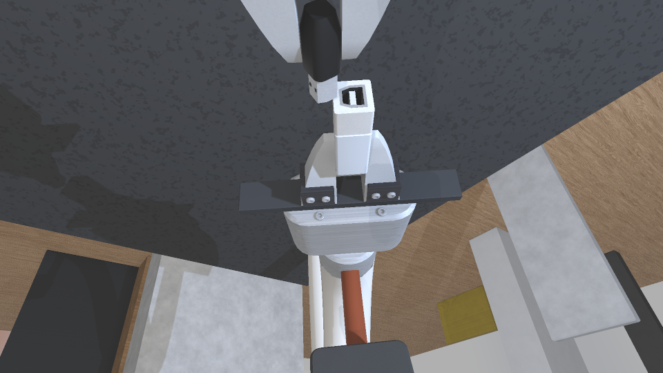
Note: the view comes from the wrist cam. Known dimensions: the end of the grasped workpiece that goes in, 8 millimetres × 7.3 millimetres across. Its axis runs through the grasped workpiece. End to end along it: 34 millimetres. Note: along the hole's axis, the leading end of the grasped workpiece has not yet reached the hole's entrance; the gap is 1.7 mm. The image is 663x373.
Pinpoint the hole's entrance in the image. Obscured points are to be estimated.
(352, 96)
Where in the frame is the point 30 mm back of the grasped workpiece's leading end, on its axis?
(320, 21)
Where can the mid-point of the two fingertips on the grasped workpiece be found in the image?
(321, 57)
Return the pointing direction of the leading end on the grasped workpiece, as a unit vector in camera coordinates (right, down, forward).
[0.00, 0.49, 0.87]
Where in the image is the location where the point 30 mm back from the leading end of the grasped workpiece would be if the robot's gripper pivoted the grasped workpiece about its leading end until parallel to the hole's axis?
(317, 23)
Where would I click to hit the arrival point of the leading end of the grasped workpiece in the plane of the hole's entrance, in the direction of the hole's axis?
(322, 97)
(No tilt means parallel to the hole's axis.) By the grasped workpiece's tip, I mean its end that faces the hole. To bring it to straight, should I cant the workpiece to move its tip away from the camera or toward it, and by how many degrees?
Tip away from the camera, 2°
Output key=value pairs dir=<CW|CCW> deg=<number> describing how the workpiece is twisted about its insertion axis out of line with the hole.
dir=CCW deg=29
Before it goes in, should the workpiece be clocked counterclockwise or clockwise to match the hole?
clockwise
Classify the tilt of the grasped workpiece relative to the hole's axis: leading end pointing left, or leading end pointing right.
left
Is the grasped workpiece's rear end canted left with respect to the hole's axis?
no
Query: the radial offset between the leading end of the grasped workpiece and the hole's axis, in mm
11 mm
